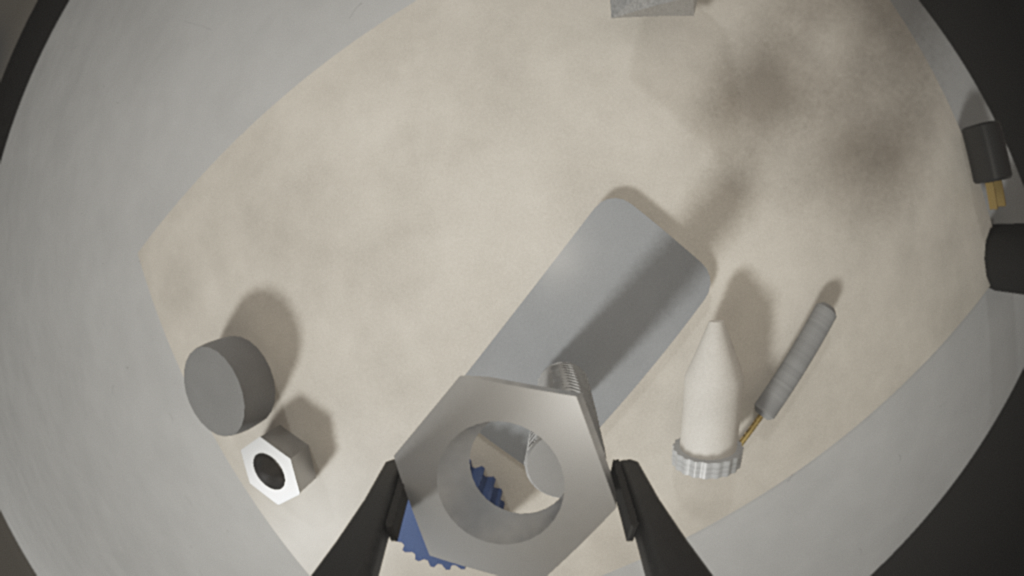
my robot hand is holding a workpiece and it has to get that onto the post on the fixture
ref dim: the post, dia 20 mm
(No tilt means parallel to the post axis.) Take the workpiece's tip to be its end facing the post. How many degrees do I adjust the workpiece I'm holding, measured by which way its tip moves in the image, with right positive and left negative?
-7.2°
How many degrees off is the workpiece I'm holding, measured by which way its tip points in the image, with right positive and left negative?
7.2°
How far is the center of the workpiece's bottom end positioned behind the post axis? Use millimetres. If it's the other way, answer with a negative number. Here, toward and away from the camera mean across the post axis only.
-8.2
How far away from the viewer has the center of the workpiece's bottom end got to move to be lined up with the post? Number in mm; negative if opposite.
8.2
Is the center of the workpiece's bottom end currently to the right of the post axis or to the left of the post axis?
Left
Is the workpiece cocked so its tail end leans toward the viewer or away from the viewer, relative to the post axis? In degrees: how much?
16.6° toward
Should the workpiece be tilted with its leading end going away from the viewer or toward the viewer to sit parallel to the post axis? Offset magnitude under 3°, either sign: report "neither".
Toward
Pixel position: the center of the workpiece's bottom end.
(520, 464)
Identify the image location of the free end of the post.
(565, 466)
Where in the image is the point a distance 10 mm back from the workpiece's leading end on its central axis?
(508, 475)
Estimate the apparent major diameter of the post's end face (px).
77
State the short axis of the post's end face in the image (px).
65
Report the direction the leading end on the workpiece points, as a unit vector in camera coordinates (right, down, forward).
[0.22, 0.22, 0.95]
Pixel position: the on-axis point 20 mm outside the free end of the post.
(566, 514)
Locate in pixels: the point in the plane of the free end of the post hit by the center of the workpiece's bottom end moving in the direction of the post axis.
(526, 433)
